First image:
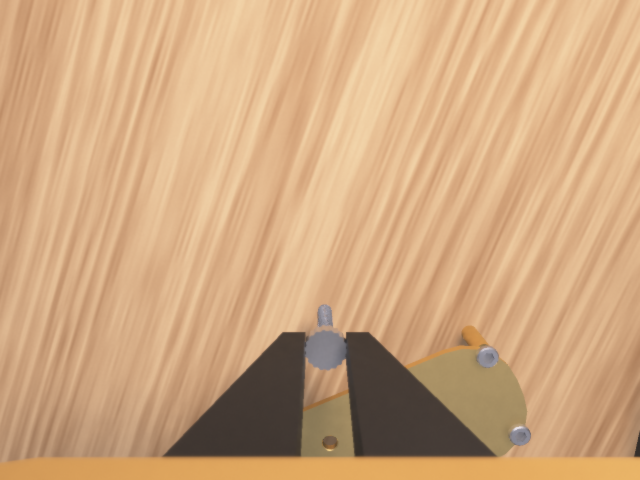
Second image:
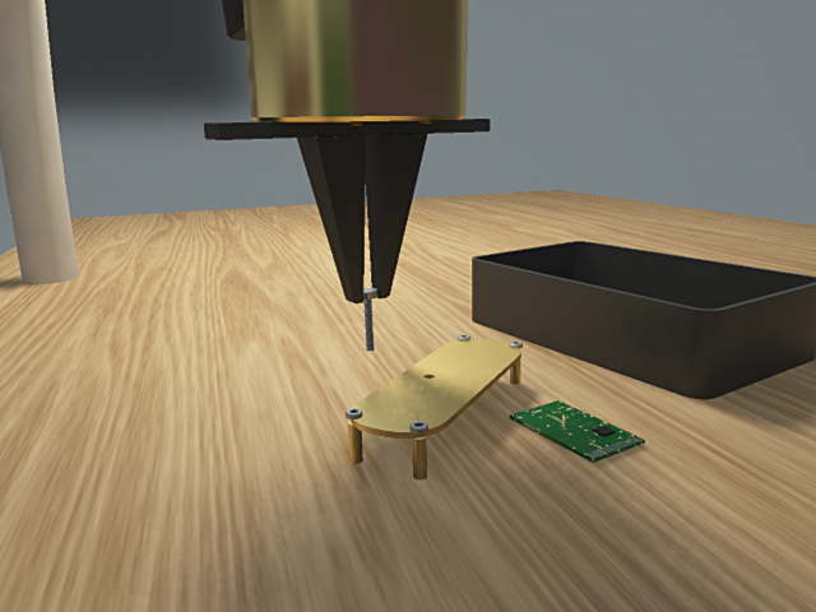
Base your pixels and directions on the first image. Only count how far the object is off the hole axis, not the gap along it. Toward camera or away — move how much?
41.3 mm away from the camera.
